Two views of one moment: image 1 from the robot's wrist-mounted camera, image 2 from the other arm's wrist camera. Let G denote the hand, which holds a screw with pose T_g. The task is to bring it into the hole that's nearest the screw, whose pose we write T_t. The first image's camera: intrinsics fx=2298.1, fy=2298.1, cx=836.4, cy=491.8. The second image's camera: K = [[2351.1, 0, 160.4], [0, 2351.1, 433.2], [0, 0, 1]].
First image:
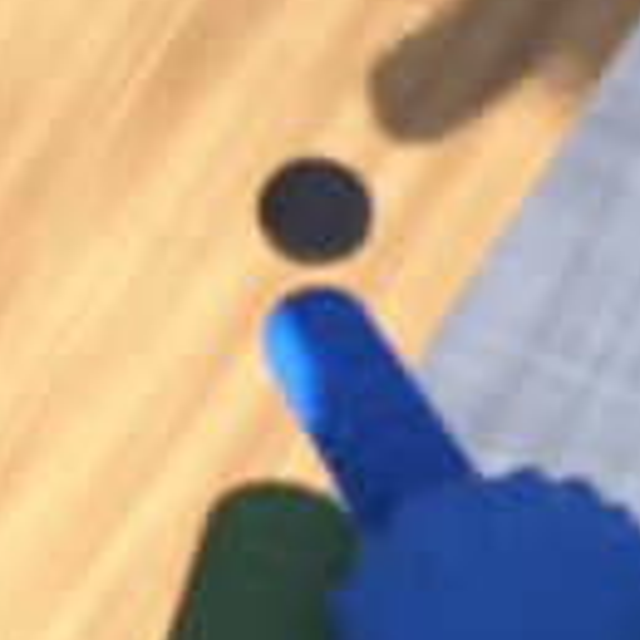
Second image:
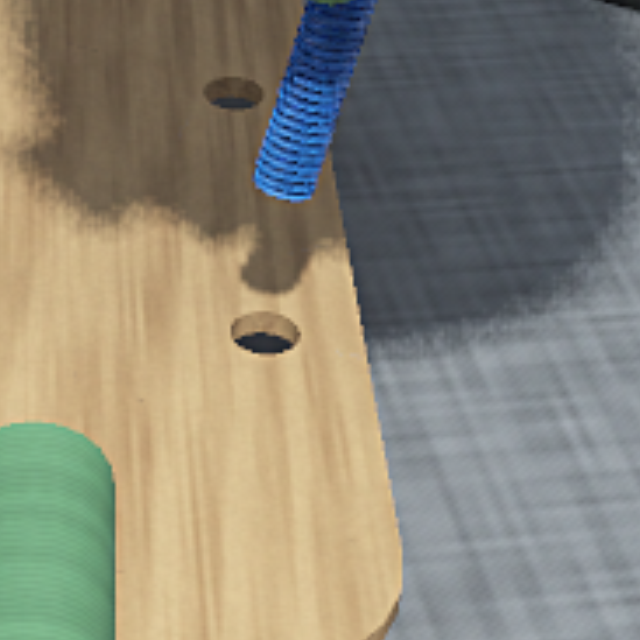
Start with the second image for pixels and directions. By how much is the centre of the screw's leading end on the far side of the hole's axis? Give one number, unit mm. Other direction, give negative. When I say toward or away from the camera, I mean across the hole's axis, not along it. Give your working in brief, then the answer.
The second image: leading end at (282, 185), hole at (265, 332)
The first image: leading end at (315, 334), hole at (315, 212)
Let g be the gap along the axis, d the offset away from the second image's camera, and s the offset to the right in the second image
s ≈ 0.6 mm
In the second image it looks 18.1 mm out along the axis: 0.79 g + 0.61 d = 18.1
In the first image it looks 8.3 mm out along the axis: 0.31 g - 0.74 d + 0.59 s = 8.3
Solving: g = 23.6 mm, d = -0.9 mm
Answer: -0.9
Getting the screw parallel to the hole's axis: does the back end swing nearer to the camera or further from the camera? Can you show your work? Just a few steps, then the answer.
If it were straight, the screw would be seen about 56° from end-on
It's seen about 64° from end-on
Its back end leans 64 - 56 = 8° further from the camera, so its leading end points nearer to the camera
Answer: Nearer
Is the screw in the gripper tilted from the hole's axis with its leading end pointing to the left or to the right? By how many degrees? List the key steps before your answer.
Leading end at (282, 185)
20 mm back along its center line: (328, 40)
If it were straight, that would be at (295, 44)
The difference has a component of 33.3 px to the right
At about 8.51 px/mm, that's 33.3 / 8.51 = 3.9 mm
Its back end leans asin(3.9 / 20) = 11° that way, so its leading end points to the left
Answer: 11° left
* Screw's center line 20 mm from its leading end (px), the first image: (392, 458)
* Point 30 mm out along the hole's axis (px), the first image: (315, 356)
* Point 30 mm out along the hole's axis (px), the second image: (282, 137)
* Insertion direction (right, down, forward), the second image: [-0.04, 0.76, 0.65]
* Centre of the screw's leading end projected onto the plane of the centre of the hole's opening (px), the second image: (269, 336)
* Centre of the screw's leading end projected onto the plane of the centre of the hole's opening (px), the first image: (315, 224)
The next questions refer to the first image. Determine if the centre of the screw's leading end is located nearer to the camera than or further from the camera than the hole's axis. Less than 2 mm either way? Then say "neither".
neither
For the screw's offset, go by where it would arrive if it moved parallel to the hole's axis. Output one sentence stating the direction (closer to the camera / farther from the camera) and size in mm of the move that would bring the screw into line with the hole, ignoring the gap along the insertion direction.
Move it 1.0 mm closer to the camera.
